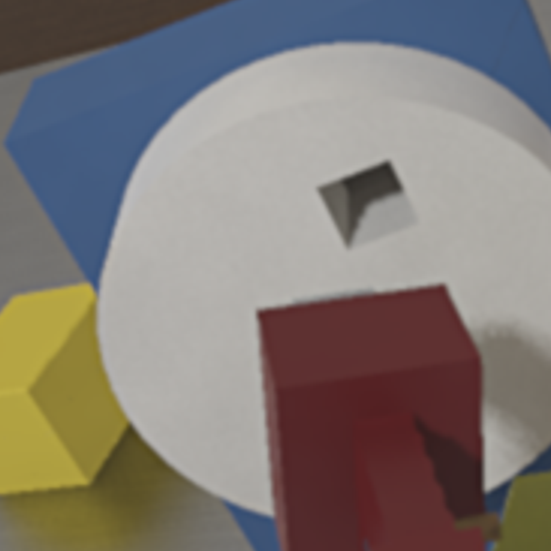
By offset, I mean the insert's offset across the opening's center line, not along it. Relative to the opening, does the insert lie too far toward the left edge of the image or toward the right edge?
It lies too far toward the left edge.
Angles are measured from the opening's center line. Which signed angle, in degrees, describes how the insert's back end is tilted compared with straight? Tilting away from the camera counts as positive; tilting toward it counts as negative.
-5°
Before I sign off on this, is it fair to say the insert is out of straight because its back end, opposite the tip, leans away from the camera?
No
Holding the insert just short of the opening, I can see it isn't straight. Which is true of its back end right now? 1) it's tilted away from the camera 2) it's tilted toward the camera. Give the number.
2
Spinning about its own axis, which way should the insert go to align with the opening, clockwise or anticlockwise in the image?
It should go anticlockwise.
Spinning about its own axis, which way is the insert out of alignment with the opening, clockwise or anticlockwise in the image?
It's out clockwise.
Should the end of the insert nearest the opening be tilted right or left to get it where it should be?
right
